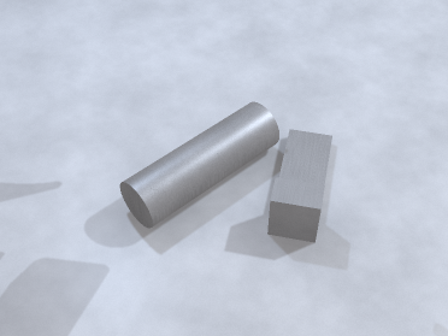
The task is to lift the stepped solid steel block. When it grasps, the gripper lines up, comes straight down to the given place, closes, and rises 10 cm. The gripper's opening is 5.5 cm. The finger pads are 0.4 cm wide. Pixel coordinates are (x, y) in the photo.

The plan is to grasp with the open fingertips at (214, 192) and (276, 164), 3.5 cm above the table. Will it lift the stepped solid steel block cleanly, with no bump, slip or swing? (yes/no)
no
